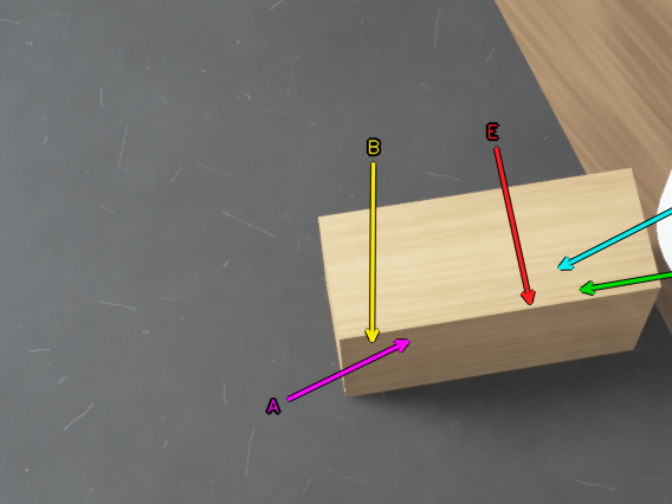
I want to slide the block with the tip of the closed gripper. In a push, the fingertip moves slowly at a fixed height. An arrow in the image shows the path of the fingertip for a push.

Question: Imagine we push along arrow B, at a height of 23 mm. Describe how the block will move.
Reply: It slides, and turns counterclockwise by about 35° (seen from above).
